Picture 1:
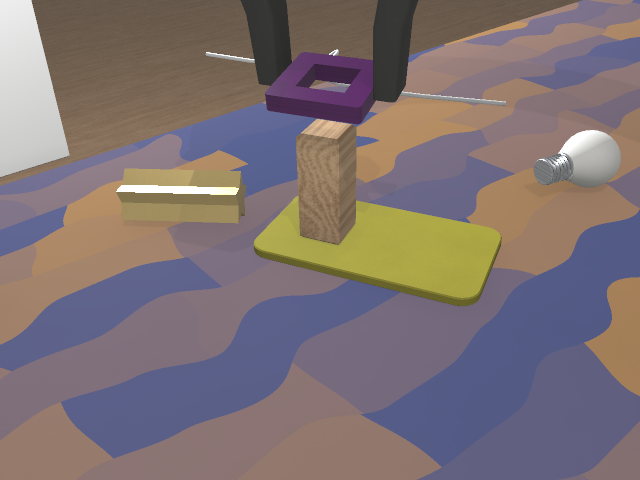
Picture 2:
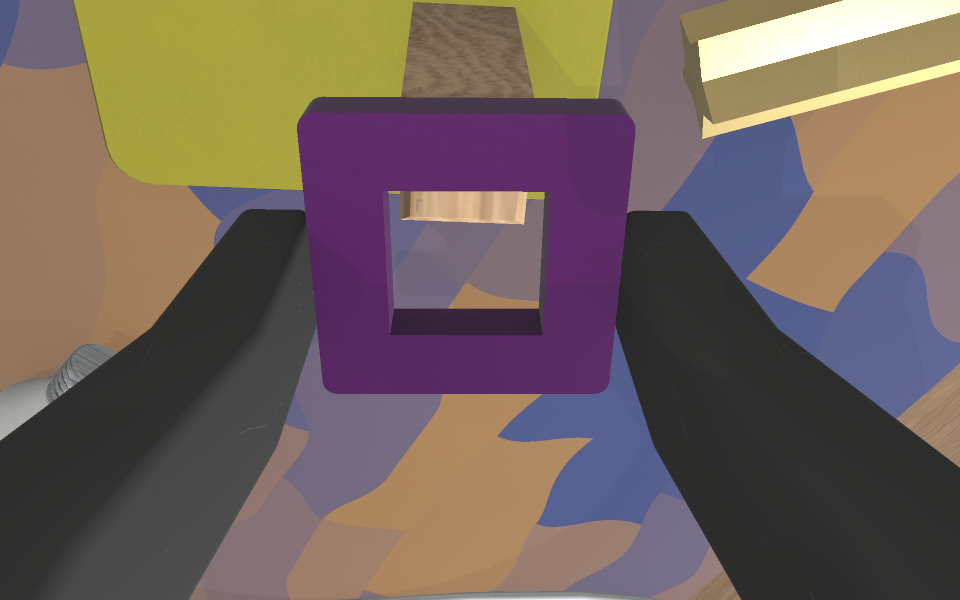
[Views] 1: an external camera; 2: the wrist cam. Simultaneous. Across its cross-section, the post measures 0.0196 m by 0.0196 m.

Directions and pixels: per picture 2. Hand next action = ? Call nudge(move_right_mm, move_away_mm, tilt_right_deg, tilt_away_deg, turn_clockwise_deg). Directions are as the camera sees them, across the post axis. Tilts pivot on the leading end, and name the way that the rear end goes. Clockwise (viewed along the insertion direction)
nudge(0.2, -4.0, 1, 7, 3)
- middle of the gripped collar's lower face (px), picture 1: (329, 94)
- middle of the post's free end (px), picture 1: (326, 128)
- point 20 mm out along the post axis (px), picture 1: (325, 82)
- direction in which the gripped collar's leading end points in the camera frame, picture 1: [0.05, 0.76, 0.64]
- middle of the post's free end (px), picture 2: (465, 170)
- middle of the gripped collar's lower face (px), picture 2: (466, 242)
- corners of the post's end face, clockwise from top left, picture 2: (411, 117), (525, 122), (515, 220), (410, 216)
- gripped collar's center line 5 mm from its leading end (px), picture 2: (466, 258)
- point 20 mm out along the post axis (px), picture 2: (467, 242)
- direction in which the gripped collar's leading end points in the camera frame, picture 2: [-0.01, -0.48, 0.88]
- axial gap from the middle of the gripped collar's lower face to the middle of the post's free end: 13.8 mm
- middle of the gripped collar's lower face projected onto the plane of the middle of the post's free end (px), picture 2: (465, 194)
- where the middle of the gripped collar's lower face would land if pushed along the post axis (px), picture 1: (330, 125)
